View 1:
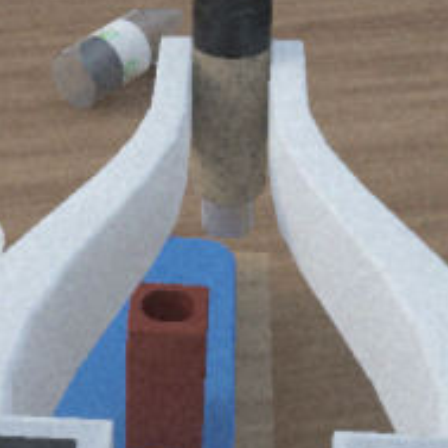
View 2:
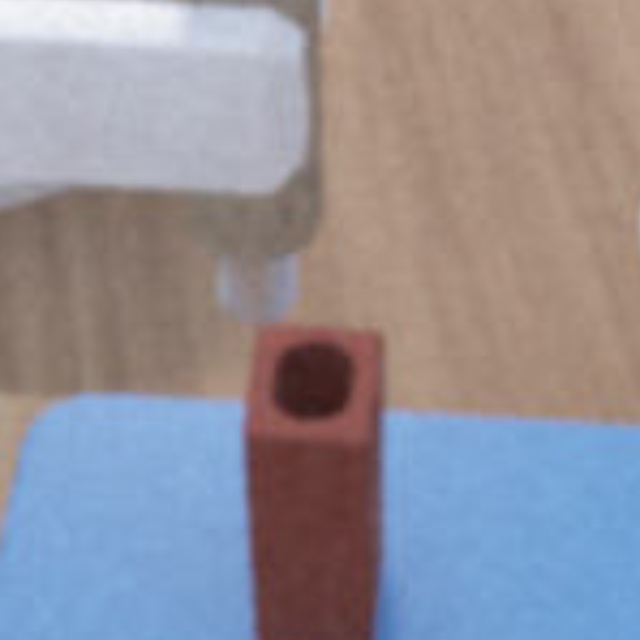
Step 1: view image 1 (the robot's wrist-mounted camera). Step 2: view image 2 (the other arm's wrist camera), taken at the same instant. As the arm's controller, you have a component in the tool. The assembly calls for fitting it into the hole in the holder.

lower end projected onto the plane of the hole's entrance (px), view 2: (268, 457)
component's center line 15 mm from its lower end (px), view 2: (252, 136)
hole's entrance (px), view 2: (313, 380)
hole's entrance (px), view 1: (169, 305)
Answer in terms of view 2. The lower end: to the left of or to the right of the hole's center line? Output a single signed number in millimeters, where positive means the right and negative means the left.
-4
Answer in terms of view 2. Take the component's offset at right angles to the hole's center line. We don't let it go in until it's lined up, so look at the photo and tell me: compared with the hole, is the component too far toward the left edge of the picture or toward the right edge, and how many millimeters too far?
Toward the left edge, 4 mm
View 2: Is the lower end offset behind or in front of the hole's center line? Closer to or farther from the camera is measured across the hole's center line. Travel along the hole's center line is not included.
in front
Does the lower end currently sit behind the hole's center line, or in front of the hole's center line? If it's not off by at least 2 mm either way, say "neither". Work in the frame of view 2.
in front
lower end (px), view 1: (227, 227)
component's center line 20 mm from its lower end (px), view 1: (230, 113)
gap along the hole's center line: 18 mm
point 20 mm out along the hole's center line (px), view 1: (172, 203)
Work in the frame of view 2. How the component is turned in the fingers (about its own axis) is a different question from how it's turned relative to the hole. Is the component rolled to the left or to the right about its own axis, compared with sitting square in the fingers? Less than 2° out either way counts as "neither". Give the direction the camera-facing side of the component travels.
right
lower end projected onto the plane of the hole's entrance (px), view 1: (221, 322)
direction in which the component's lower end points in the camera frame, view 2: [0.01, 0.69, 0.72]
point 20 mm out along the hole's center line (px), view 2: (307, 199)
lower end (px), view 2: (259, 292)
